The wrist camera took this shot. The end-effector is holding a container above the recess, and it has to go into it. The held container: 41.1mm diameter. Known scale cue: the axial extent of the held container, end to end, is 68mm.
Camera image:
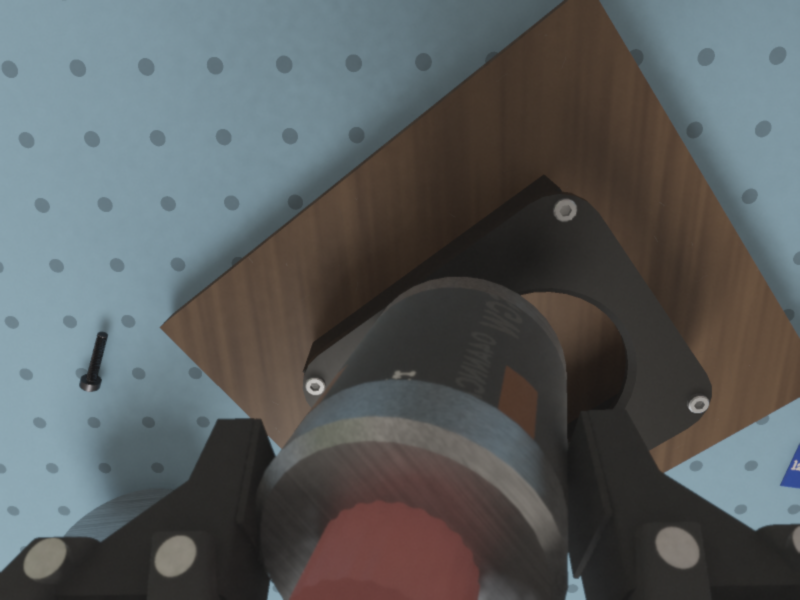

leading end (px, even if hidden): (464, 367)
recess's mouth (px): (539, 378)
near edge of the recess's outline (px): (517, 298)
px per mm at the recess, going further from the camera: 3.6
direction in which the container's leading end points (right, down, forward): [0.24, -0.35, 0.91]
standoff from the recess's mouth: 16.1 mm
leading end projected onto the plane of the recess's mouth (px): (458, 334)
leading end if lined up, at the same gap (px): (554, 414)

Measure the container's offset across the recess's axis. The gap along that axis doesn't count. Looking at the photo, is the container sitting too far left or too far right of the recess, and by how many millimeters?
Too far left, 15.2 mm

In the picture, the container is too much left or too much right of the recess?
Too much left

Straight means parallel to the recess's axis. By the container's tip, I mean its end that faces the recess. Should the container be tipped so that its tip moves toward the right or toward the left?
Its tip should move toward the left.

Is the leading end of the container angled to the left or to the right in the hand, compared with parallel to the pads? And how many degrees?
right, 13°

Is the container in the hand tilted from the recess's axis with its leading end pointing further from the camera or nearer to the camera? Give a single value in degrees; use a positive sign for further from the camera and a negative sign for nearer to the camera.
5

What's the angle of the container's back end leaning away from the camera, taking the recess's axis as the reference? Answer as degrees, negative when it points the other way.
-5

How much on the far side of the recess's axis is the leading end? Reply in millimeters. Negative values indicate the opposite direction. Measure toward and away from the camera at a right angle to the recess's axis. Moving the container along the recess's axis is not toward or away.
-16.9
